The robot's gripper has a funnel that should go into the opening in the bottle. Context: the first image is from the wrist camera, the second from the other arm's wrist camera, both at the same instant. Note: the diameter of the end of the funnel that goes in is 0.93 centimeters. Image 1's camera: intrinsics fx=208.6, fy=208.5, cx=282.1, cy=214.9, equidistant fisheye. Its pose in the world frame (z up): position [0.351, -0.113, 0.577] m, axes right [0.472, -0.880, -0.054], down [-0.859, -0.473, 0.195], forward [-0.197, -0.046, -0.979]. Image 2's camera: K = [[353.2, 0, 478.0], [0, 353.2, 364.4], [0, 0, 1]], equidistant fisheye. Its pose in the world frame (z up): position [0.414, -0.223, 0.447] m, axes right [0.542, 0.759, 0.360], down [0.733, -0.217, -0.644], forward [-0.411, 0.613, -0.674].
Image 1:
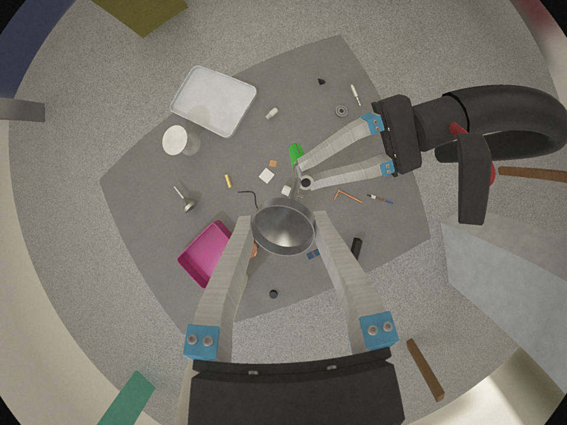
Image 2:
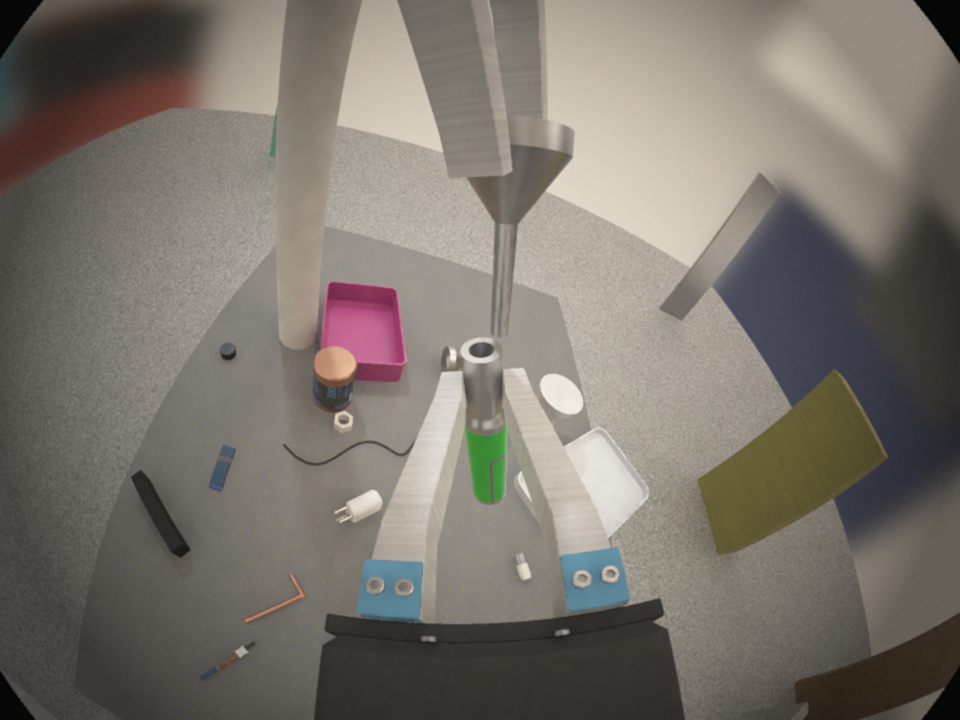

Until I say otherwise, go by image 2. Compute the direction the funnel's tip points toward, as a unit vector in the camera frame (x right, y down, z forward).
[-0.04, 0.88, 0.47]
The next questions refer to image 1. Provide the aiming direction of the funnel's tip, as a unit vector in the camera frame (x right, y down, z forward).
[0.19, -0.58, 0.79]
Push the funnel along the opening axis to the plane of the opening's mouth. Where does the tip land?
(297, 179)
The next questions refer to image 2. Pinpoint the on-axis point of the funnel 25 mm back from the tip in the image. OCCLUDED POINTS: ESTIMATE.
(502, 278)
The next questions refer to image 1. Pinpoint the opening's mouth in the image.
(305, 182)
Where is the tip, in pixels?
(297, 180)
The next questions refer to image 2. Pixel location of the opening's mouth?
(481, 349)
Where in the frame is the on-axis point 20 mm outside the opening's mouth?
(479, 309)
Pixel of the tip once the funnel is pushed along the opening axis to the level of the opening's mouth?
(499, 339)
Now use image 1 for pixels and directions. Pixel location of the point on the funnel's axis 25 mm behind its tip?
(294, 191)
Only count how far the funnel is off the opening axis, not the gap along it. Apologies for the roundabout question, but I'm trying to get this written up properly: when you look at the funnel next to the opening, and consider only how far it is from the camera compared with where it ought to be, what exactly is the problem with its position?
It's too close to the camera
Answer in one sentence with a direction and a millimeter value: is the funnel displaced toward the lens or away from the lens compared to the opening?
It is displaced 6.6 mm toward the lens.
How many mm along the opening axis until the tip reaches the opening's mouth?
3.1 mm
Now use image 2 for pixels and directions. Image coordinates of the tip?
(498, 334)
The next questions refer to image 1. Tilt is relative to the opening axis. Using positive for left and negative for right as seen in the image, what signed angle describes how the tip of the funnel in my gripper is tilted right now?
-13°
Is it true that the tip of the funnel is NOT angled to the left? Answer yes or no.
yes
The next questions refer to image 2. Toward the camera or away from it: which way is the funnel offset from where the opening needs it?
Away
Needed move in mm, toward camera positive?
6.5 mm
